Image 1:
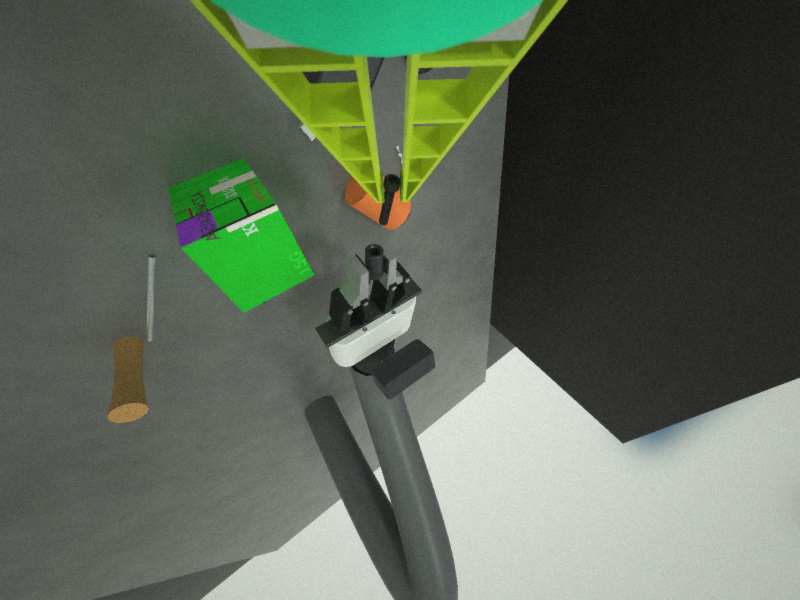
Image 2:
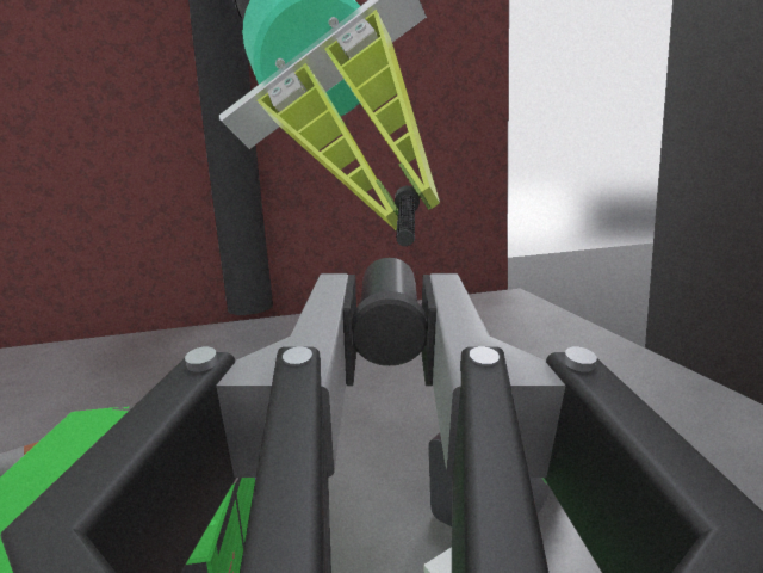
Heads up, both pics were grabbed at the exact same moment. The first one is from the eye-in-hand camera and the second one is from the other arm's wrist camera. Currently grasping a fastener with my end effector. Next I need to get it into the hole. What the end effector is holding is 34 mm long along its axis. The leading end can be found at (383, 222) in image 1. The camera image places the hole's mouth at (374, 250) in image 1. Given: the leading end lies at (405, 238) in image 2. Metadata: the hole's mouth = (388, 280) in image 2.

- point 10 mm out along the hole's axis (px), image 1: (374, 240)
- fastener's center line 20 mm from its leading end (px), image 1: (388, 198)
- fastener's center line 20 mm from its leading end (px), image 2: (406, 212)
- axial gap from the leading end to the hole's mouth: 26 mm
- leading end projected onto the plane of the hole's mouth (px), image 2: (409, 273)
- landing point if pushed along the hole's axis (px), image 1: (381, 249)
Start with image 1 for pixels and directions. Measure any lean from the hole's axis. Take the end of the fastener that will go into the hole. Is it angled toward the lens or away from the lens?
Away from the lens
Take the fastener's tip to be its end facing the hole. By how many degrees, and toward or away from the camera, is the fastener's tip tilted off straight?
3.7 degrees, away from the camera.
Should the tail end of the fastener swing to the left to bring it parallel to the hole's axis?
yes
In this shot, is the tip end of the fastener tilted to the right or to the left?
It's tilted to the left.
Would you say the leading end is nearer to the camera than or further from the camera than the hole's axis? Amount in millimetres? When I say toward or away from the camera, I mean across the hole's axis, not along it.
1 mm further
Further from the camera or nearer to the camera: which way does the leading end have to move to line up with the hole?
nearer
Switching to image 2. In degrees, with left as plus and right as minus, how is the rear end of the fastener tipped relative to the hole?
-3.9°
